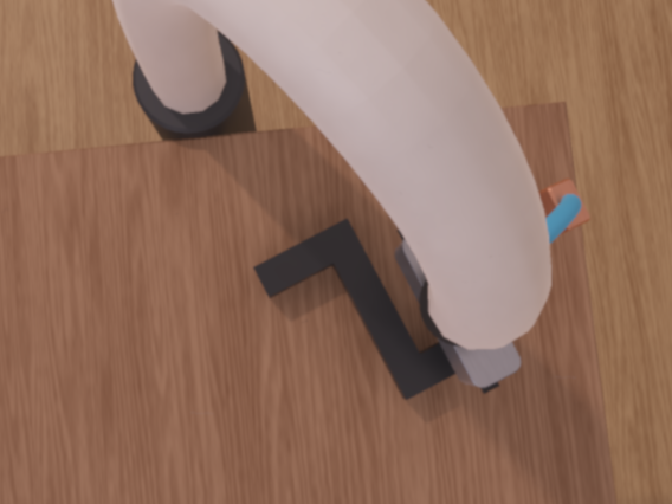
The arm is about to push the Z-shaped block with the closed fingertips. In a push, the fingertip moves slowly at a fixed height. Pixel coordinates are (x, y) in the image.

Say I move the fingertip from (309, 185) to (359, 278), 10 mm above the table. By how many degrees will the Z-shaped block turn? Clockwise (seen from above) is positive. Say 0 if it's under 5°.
0
